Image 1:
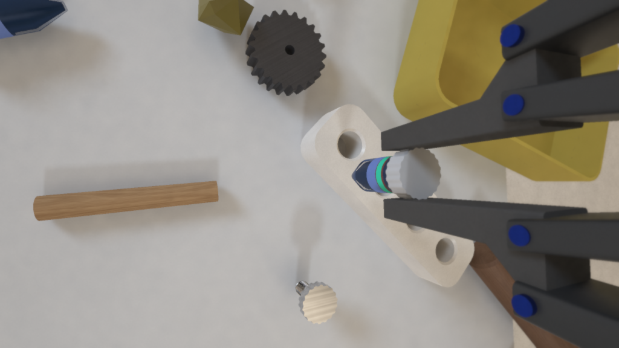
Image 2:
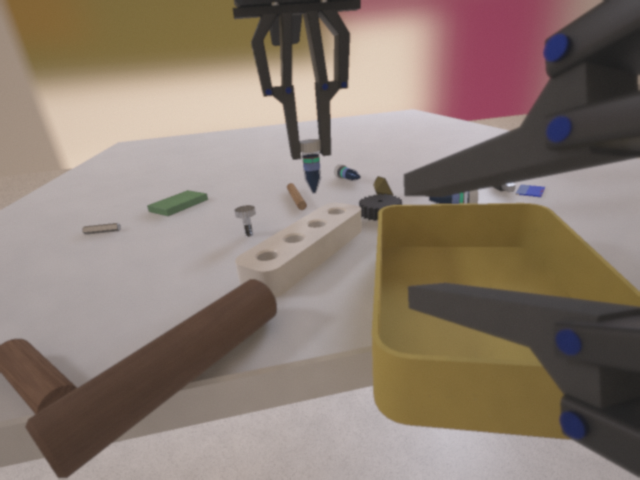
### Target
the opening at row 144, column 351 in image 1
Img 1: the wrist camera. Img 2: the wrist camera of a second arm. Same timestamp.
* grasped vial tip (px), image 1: x=354, y=175
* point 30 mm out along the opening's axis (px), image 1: x=384, y=137
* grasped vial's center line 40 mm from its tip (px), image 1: x=409, y=173
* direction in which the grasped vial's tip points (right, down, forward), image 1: [-0.37, 0.02, 0.93]
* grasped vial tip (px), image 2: x=314, y=193
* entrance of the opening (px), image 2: x=336, y=210
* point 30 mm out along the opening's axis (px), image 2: x=334, y=178
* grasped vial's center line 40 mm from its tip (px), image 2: x=310, y=147
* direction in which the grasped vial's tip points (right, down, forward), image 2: [0.08, 0.90, 0.43]
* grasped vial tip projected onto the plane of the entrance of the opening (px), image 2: x=315, y=210
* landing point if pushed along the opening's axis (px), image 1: x=339, y=176

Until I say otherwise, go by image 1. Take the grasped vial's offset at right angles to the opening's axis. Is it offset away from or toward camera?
Toward

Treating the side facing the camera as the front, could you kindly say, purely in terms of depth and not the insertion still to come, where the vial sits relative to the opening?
In front of it

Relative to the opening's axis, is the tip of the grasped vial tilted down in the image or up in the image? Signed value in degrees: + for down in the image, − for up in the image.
0

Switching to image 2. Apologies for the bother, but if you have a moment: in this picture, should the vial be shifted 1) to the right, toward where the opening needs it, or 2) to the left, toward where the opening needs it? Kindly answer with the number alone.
1
